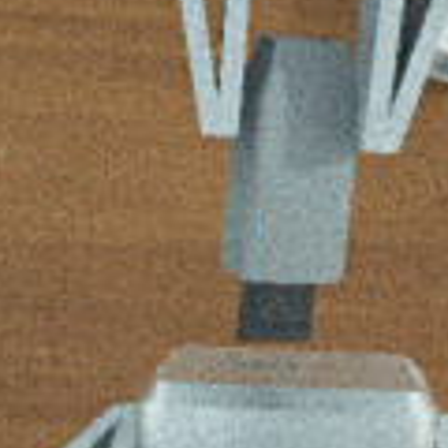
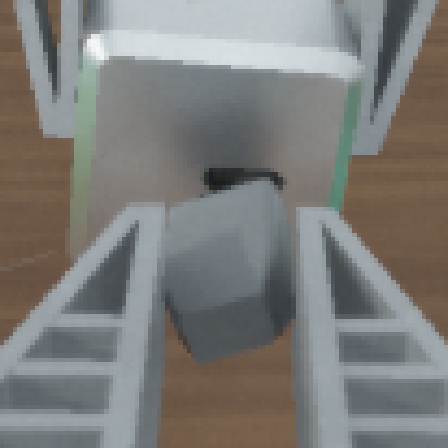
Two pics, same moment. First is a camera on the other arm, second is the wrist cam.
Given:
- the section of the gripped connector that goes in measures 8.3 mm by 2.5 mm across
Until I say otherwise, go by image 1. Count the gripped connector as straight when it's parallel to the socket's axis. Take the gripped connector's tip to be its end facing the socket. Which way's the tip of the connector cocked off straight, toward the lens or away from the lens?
Away
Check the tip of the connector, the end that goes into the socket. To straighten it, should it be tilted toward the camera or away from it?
Toward the camera
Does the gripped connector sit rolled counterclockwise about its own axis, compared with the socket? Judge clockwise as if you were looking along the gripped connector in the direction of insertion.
yes
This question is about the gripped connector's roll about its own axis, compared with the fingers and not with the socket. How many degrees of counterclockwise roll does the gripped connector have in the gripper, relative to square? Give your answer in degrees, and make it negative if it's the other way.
20
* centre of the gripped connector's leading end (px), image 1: (274, 339)
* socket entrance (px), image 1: (258, 364)
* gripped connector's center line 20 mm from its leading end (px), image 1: (293, 148)
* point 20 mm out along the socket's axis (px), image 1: (264, 172)
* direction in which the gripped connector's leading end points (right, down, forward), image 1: [-0.11, 0.93, 0.34]
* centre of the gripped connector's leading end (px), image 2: (230, 195)
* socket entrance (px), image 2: (243, 181)
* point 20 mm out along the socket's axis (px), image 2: (255, 285)
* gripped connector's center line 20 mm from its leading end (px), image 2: (229, 277)
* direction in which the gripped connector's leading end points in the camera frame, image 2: [-0.03, -0.42, 0.91]
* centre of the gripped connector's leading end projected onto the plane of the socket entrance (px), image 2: (229, 182)
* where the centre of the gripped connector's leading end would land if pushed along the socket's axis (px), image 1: (273, 365)
